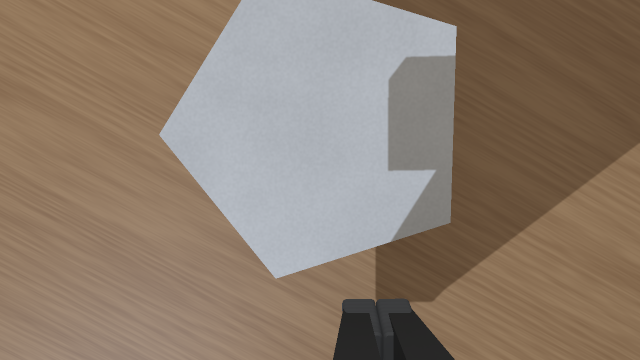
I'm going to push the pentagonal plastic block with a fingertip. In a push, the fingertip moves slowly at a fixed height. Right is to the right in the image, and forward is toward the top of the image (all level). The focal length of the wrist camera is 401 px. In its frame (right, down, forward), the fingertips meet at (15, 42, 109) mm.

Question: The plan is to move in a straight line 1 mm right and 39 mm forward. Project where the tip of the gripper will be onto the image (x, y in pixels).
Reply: (384, 191)

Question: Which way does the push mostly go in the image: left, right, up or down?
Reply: up

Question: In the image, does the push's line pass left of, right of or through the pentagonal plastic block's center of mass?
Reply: Right of it

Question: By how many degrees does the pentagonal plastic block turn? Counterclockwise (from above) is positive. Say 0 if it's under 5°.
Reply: 12
